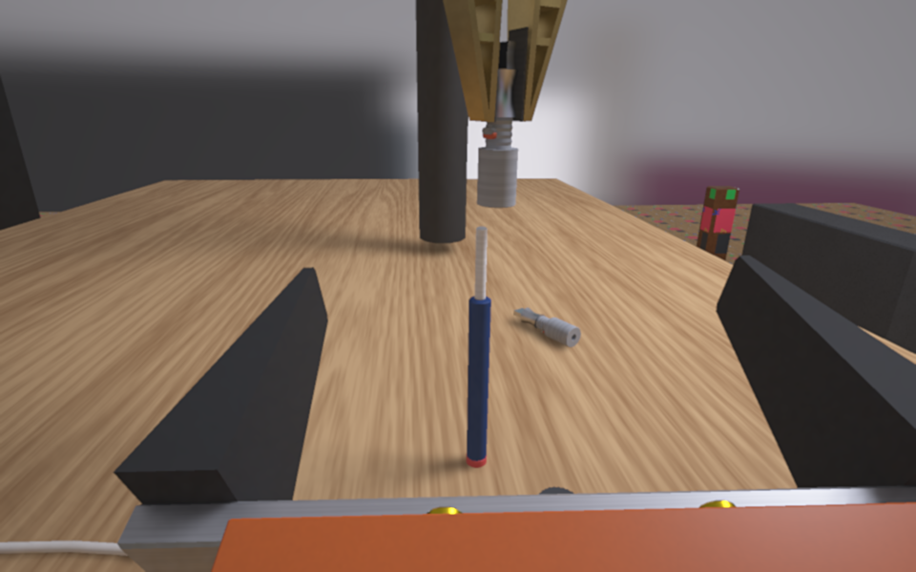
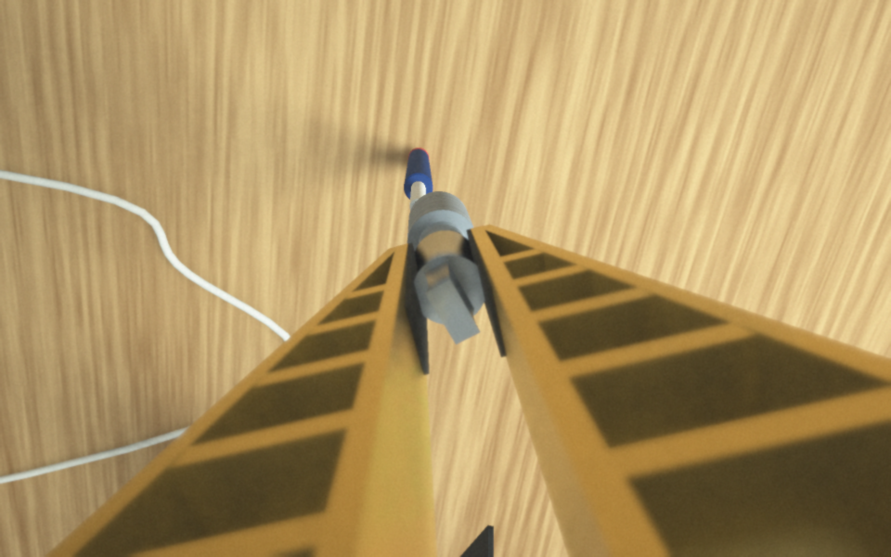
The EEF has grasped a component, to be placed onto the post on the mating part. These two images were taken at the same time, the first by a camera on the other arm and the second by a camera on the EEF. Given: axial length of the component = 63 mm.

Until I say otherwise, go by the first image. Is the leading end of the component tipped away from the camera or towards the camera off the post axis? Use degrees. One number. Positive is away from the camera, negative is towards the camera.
0.6
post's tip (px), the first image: [481, 227]
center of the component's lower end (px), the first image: [496, 204]
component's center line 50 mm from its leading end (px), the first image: [500, 79]
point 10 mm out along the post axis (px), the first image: [482, 204]
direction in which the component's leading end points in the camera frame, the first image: [-0.01, 0.94, 0.35]
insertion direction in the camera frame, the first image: [-0.01, 0.94, 0.34]
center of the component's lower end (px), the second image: [438, 220]
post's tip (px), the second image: [418, 207]
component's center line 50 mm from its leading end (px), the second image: [448, 284]
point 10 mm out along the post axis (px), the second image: [417, 214]
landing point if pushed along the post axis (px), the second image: [437, 213]
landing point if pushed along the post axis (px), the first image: [495, 227]
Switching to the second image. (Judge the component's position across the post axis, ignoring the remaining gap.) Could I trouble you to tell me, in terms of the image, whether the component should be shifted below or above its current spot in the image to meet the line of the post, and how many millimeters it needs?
Above, 1.7 mm
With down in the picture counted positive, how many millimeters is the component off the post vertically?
1.7 mm
